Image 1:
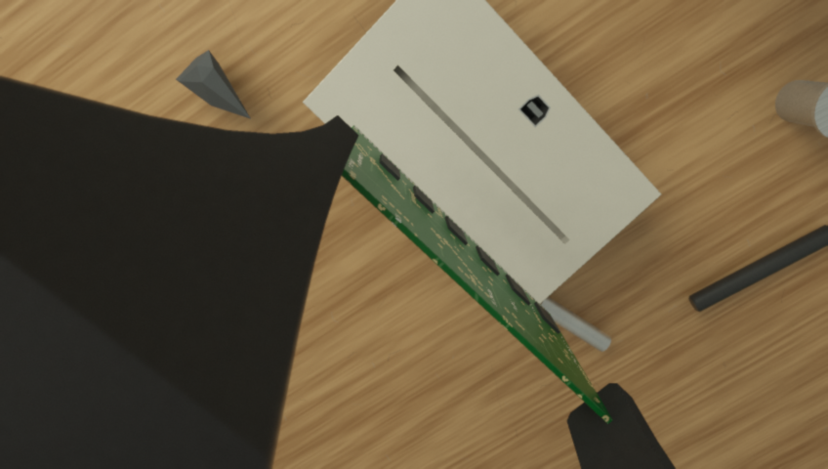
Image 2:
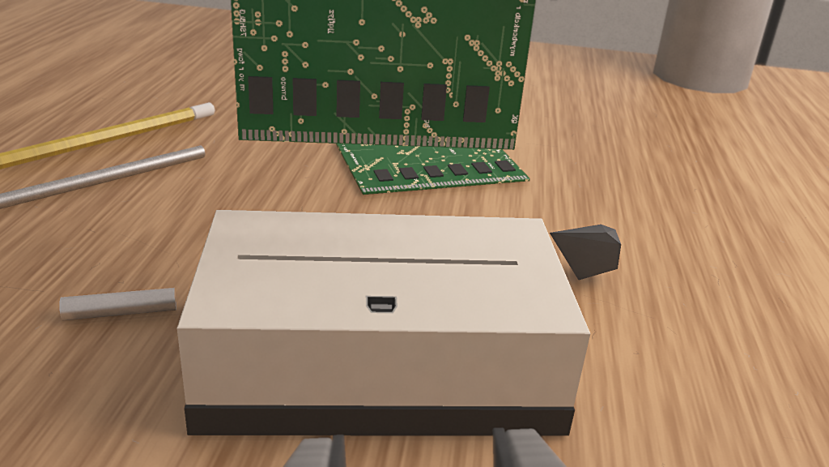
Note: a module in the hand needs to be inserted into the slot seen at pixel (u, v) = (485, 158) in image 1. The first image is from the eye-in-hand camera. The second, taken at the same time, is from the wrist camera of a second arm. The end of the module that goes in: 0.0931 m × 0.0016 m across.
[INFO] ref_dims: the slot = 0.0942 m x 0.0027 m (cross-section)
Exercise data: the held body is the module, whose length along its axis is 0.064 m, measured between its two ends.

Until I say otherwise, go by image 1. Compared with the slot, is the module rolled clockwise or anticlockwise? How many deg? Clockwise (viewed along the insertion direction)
0.0°
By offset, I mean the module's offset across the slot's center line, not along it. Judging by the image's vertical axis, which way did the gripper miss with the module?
Down
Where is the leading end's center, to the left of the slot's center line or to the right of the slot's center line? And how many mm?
Left, 14.3 mm
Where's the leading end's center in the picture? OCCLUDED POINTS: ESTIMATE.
[455, 225]
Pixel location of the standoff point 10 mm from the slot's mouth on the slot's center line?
[489, 164]
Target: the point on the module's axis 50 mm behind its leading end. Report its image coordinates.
[475, 281]
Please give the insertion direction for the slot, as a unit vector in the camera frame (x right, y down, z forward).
[-0.04, -0.30, 0.95]
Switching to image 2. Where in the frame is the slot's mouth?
[379, 260]
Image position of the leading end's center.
[378, 144]
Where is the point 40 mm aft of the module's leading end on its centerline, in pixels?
[384, 25]
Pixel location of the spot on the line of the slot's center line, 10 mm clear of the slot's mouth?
[380, 234]
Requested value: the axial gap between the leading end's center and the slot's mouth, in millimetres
32.6 mm
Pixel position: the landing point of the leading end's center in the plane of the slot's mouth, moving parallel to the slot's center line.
[374, 227]
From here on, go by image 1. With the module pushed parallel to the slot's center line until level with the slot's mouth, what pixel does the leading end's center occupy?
[446, 201]
